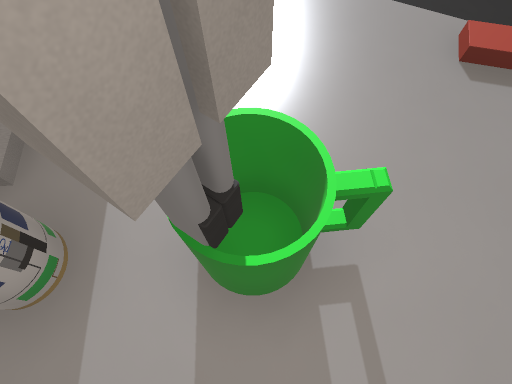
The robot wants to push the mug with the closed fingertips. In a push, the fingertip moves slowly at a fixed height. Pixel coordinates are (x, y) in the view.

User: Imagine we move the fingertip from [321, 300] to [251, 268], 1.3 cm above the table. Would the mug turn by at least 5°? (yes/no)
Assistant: yes
